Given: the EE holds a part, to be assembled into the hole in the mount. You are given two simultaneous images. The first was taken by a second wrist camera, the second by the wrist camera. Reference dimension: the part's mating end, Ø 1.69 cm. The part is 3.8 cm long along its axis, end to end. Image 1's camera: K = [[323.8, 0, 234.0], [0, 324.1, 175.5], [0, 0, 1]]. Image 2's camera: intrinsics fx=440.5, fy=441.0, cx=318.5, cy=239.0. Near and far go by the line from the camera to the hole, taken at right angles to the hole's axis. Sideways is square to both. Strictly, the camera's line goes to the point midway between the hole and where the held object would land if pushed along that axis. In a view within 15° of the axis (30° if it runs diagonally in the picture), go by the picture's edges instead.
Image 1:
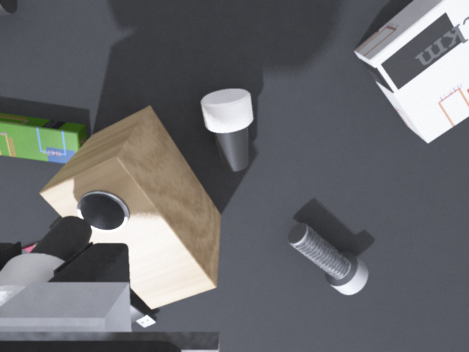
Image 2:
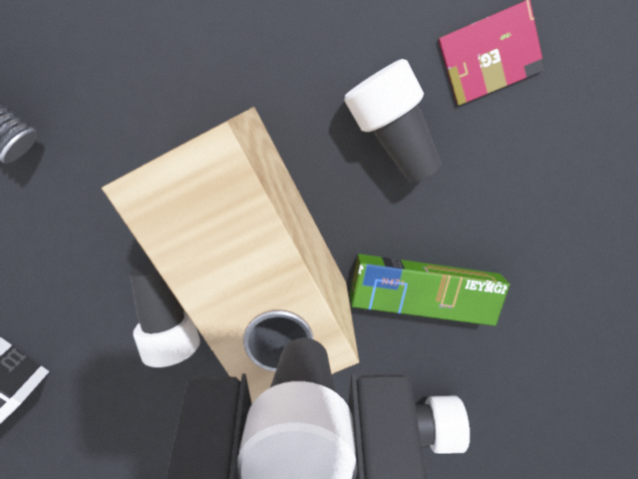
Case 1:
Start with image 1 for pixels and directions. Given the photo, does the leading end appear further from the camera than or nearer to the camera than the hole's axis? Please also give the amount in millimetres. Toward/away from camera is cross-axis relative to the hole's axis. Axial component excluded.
Further, 5.2 mm
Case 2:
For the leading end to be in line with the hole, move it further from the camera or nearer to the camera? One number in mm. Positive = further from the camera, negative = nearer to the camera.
-5.2
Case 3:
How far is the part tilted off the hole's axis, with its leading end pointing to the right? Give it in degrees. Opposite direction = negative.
-1
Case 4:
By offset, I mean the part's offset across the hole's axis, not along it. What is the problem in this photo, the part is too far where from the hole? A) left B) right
A
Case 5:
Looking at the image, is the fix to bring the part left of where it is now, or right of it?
The fix is to bring it right.
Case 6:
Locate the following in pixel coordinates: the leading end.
(74,228)
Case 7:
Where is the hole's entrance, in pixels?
(102,213)
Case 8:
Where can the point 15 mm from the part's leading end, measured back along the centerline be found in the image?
(57,257)
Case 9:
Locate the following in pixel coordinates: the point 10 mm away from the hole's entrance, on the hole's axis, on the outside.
(93,230)
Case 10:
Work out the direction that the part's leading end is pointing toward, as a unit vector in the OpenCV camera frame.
[-0.03, -0.52, 0.86]
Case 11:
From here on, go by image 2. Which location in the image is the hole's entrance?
(278,343)
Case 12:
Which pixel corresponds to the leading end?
(304,358)
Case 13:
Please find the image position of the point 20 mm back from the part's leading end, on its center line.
(301,409)
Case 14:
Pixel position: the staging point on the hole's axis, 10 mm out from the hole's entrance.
(275,364)
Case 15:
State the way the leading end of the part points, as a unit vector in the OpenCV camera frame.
[0.01, -0.35, 0.94]
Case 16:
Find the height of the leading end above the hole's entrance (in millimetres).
8.4 mm
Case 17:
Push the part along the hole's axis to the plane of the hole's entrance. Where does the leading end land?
(305,340)
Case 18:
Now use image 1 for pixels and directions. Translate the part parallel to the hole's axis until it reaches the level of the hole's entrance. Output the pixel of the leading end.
(83,215)
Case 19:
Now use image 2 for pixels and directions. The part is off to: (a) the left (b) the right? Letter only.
b
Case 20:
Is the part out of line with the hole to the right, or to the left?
right
